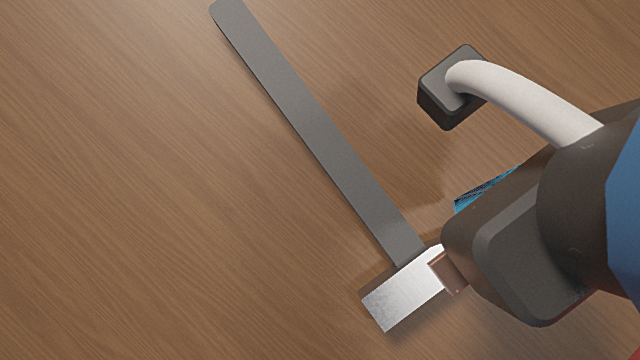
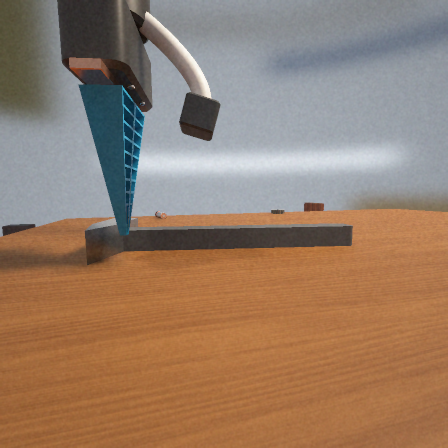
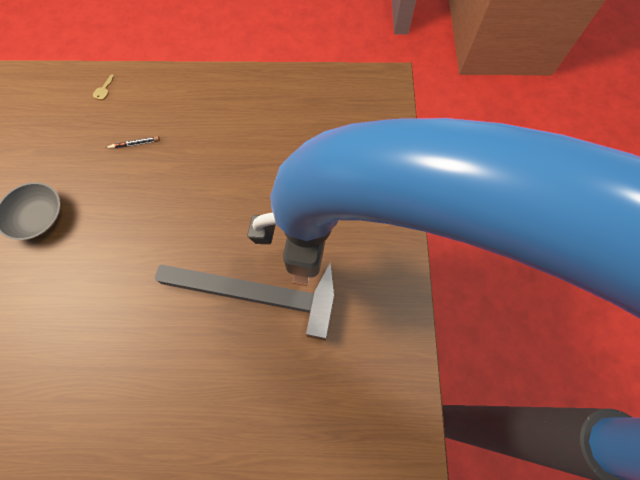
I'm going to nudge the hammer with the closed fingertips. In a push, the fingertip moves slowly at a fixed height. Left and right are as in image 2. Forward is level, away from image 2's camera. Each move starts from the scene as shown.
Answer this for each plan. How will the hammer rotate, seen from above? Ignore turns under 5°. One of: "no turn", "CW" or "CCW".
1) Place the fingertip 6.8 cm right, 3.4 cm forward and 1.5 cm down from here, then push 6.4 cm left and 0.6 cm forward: CCW
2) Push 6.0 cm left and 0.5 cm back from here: CW
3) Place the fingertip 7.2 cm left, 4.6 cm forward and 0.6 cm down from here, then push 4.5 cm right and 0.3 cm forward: no turn
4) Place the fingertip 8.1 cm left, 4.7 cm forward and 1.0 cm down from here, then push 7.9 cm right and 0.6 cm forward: no turn
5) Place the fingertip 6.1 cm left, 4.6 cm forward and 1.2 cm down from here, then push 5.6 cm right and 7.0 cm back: CCW
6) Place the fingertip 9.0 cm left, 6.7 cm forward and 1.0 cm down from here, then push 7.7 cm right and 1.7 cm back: no turn
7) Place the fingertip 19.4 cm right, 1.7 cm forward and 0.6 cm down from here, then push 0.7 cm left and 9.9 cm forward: CCW
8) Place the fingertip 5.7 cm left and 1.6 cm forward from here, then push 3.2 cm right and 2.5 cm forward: no turn
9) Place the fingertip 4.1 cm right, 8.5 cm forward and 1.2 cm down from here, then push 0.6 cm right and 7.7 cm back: CW
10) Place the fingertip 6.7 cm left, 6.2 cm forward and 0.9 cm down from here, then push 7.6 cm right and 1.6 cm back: no turn
